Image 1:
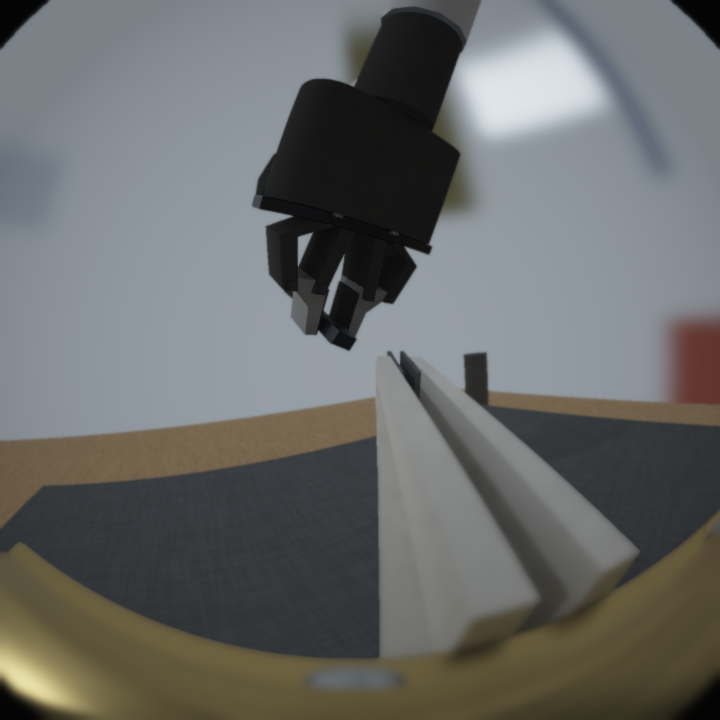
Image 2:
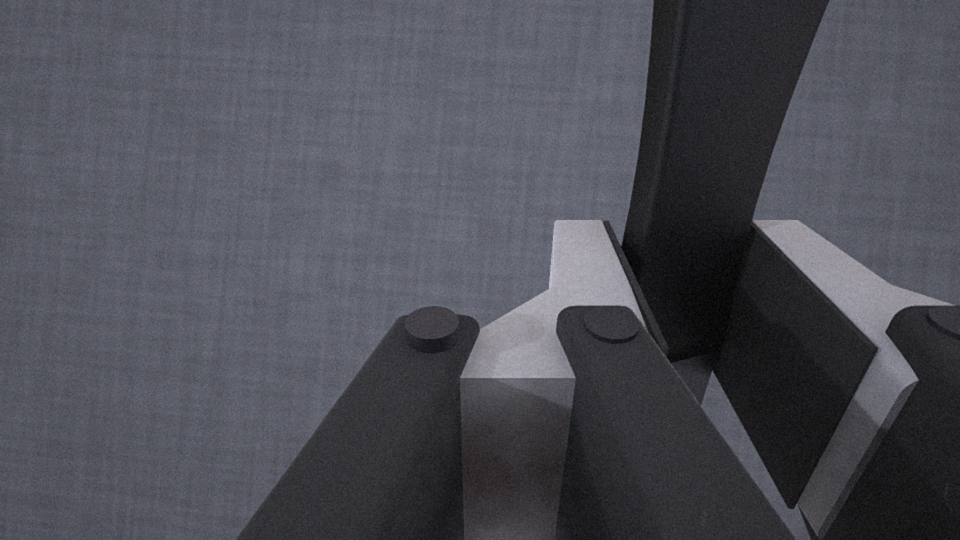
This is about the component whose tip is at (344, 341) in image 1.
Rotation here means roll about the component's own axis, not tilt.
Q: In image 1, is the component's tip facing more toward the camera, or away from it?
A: Toward
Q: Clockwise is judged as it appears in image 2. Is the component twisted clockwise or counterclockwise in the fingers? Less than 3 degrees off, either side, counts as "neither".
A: Counterclockwise
